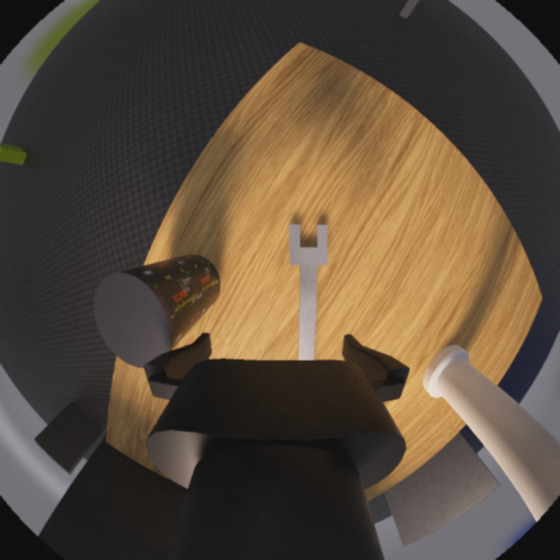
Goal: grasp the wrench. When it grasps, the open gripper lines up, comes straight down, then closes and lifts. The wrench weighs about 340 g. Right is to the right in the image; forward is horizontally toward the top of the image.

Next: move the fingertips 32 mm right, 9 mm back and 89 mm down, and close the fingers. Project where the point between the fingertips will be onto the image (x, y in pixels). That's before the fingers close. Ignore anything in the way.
(306, 314)

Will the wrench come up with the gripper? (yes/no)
yes
